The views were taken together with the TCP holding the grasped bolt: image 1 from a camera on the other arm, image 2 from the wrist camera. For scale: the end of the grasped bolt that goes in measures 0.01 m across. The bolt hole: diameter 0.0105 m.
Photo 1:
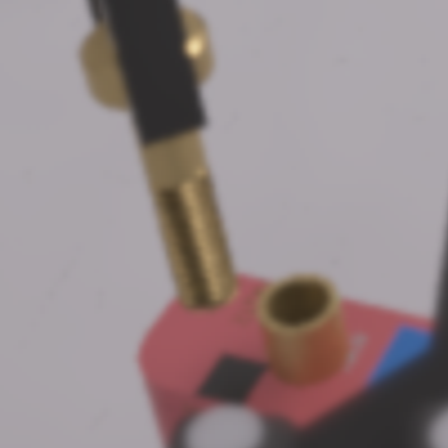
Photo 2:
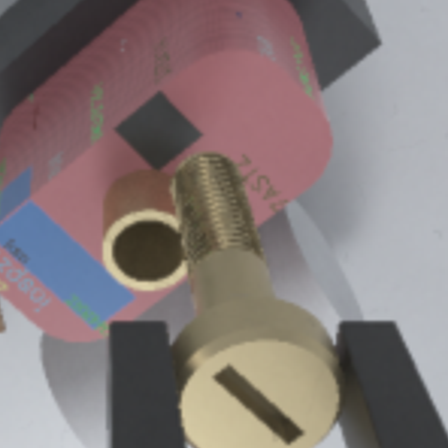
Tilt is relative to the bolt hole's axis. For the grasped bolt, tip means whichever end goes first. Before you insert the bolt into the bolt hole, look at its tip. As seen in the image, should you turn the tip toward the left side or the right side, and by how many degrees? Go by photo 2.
The right side, 3 degrees

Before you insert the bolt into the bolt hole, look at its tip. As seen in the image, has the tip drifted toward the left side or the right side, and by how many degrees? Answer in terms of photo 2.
The left side, 3 degrees

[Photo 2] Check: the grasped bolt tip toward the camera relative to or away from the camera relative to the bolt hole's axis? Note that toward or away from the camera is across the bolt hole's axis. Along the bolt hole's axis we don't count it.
Toward

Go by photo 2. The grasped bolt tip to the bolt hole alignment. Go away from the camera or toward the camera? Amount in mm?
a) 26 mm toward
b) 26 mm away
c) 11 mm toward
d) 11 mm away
d
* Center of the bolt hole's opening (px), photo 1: (298, 302)
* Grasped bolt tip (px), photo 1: (208, 292)
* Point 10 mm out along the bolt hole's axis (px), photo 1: (288, 257)
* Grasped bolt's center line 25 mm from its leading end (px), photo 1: (177, 170)
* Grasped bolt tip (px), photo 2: (206, 181)
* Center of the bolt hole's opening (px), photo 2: (148, 251)
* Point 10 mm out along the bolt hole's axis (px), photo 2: (150, 289)
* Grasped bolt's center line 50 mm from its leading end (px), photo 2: (258, 402)
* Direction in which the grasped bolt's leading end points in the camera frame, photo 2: [0.00, -0.53, 0.85]
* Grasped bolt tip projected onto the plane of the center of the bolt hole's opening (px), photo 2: (205, 175)
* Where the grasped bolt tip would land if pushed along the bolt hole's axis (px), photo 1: (210, 301)

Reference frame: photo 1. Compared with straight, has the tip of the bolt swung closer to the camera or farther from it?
closer

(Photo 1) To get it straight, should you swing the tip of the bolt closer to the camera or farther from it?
farther
